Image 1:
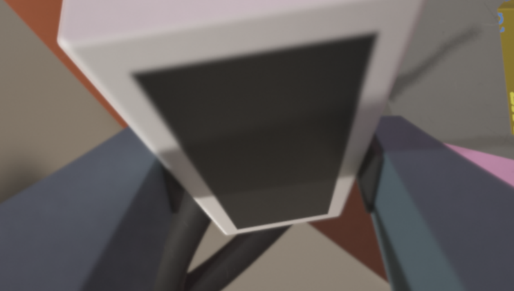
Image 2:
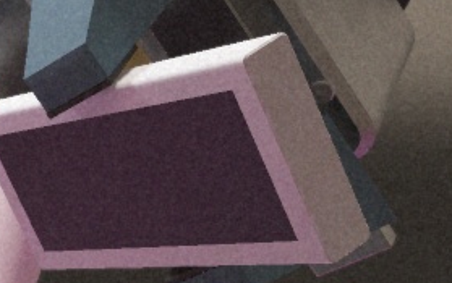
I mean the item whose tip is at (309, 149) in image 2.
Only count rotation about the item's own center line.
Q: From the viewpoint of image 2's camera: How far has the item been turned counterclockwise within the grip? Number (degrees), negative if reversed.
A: -9
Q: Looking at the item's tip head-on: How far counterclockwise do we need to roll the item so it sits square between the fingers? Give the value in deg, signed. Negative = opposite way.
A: +9
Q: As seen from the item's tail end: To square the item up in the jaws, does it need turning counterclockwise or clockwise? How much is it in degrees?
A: clockwise, 9 degrees
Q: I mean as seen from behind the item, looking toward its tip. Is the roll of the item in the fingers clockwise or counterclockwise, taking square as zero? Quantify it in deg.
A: counterclockwise, 9 degrees
